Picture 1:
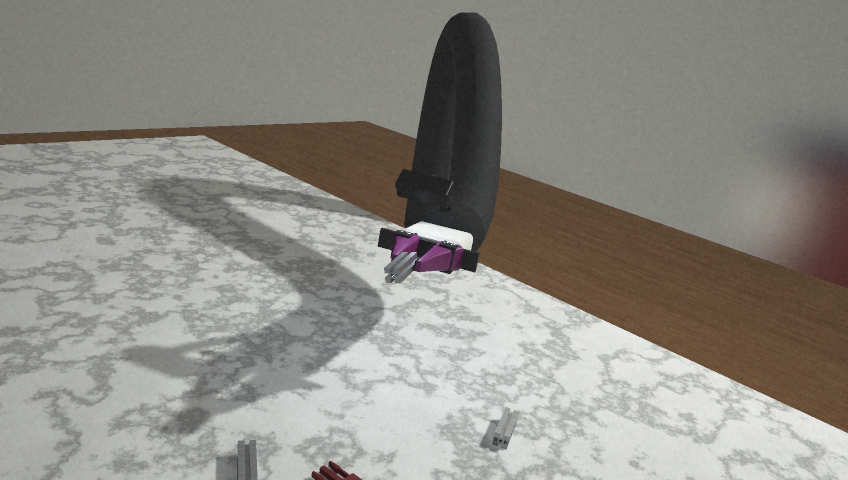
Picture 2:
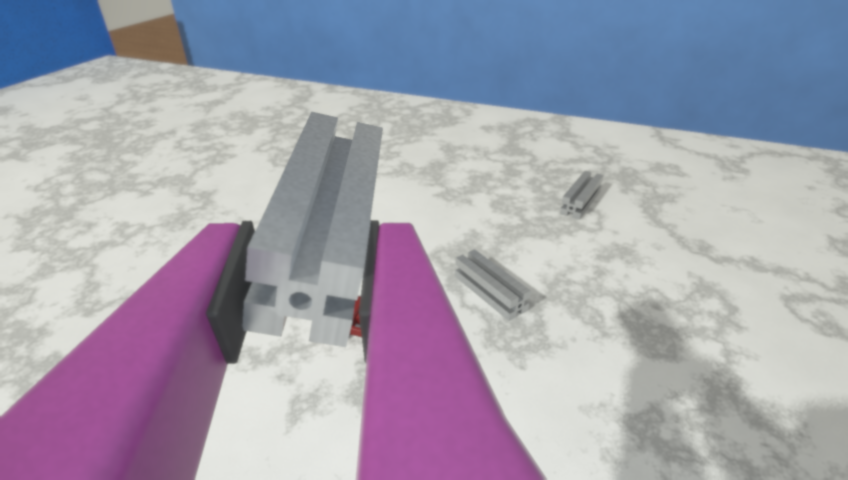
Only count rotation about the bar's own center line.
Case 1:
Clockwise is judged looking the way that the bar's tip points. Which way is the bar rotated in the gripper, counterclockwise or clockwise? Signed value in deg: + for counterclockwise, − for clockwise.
-13
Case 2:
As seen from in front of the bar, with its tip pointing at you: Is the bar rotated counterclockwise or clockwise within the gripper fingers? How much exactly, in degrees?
13° counterclockwise
